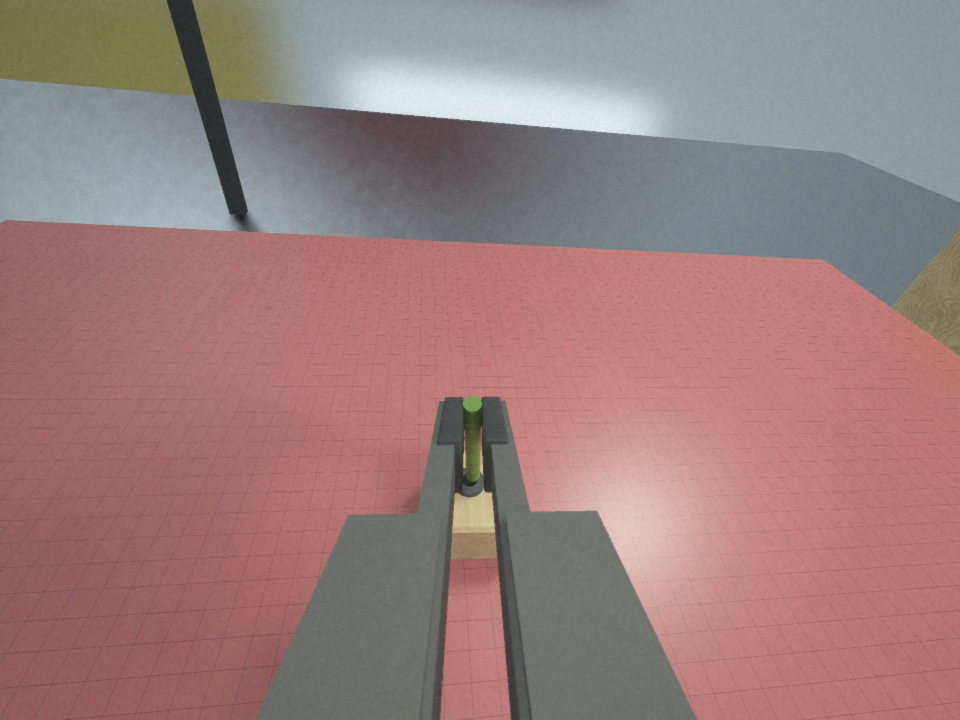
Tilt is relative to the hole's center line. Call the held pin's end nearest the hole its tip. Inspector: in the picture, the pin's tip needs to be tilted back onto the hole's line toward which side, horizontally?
Left
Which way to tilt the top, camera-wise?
Away from the camera.
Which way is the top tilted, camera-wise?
Toward the camera.
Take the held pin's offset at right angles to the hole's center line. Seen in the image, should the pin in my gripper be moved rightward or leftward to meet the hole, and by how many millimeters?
Leftward, 1 mm
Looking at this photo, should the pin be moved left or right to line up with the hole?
It should be moved left.
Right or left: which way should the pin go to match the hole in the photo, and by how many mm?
Left, 1 mm
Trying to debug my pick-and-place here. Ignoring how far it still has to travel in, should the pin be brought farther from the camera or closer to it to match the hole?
Closer
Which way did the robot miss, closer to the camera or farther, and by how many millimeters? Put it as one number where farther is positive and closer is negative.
+1 mm
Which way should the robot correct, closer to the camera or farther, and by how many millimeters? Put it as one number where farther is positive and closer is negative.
-1 mm
